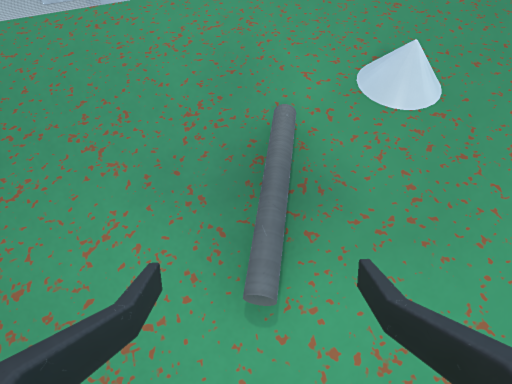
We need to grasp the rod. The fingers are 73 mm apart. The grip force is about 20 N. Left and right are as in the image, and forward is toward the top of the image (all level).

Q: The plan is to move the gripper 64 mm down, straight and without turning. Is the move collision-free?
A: No.

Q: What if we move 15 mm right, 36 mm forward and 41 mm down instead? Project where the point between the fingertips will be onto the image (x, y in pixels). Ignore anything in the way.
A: (286, 237)

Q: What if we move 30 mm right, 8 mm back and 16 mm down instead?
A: (335, 310)

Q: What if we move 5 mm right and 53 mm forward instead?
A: (268, 166)

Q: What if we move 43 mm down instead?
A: (259, 306)

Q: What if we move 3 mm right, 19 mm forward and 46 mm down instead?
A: (265, 270)

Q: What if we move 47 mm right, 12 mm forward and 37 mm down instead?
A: (354, 278)

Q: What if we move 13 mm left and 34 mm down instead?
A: (231, 301)
